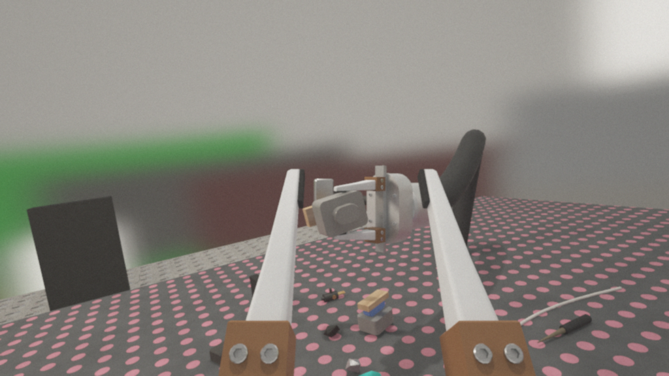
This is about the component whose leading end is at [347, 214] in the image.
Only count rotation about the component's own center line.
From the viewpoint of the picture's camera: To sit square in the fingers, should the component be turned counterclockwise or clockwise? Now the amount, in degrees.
clockwise, 15°

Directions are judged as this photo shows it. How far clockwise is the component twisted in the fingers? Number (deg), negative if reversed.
-15
